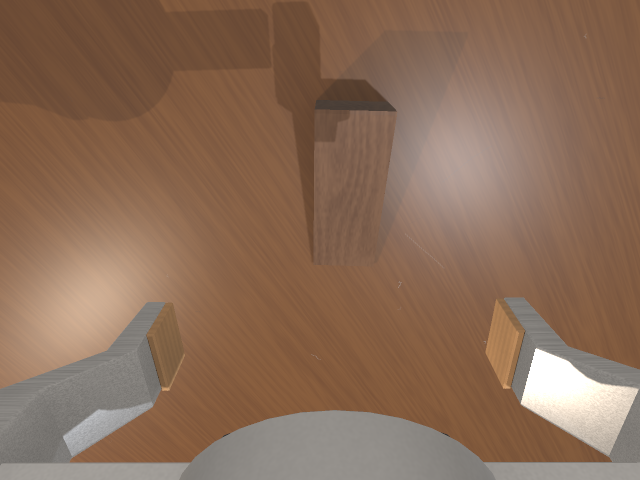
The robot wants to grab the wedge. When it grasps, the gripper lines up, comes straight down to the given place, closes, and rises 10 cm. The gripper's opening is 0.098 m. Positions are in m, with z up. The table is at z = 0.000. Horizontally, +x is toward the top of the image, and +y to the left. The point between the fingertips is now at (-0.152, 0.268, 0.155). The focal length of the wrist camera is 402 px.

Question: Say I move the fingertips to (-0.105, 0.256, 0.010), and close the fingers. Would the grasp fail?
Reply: No

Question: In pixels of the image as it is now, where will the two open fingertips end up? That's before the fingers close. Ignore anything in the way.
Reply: (267, 105) and (435, 101)

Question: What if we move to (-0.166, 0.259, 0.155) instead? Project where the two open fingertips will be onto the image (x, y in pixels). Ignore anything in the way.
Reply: (210, 361) and (507, 359)

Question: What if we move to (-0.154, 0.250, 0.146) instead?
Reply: (242, 317) and (535, 314)

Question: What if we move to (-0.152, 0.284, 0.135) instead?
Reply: (151, 294) and (423, 290)
